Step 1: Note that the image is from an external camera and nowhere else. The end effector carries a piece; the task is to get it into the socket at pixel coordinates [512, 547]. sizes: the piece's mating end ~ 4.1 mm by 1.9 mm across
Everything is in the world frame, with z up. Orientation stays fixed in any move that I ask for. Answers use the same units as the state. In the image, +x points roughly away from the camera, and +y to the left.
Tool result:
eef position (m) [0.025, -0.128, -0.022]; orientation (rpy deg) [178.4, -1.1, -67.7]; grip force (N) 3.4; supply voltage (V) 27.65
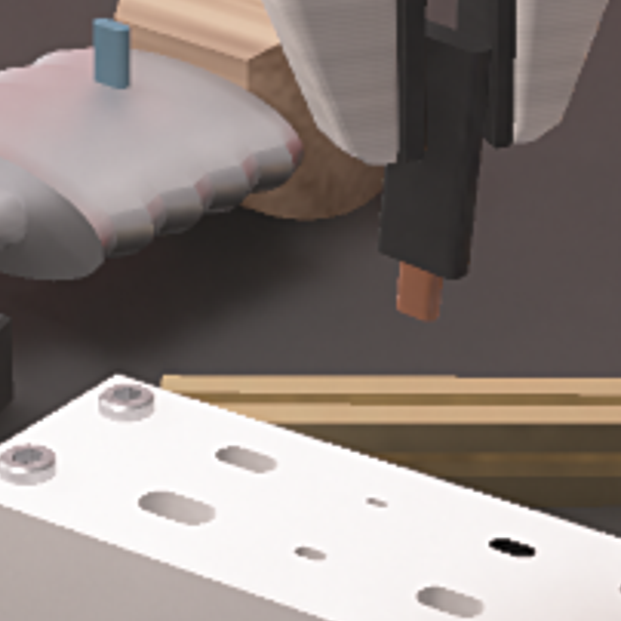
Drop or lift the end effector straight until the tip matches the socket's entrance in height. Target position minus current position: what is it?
[0.000, 0.000, -0.025]
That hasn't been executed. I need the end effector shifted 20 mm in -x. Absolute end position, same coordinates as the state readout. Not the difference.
[0.005, -0.128, -0.022]
